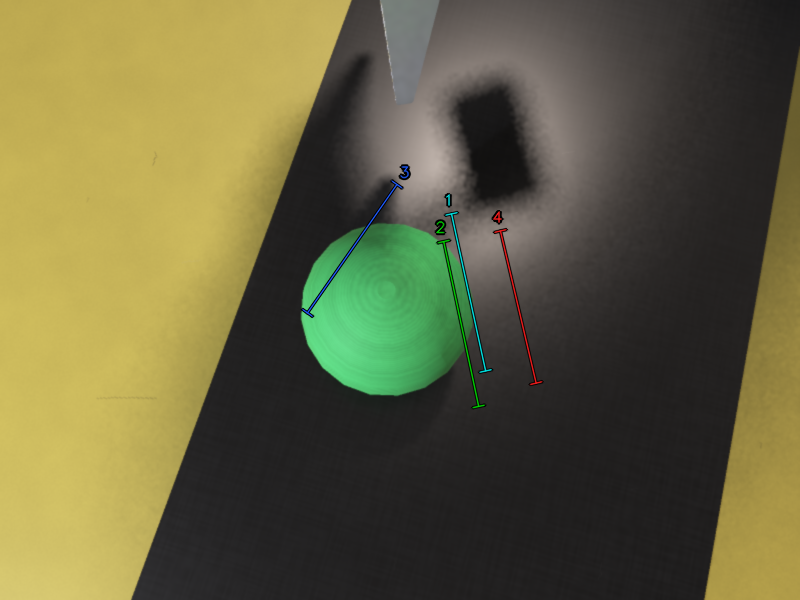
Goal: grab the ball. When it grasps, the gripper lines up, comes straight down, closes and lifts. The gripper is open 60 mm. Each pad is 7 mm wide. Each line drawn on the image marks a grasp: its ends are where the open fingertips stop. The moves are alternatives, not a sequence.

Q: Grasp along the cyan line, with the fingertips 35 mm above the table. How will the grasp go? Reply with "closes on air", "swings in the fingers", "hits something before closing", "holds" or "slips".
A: slips

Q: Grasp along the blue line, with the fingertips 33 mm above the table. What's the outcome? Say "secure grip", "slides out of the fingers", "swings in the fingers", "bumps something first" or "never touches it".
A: bumps something first
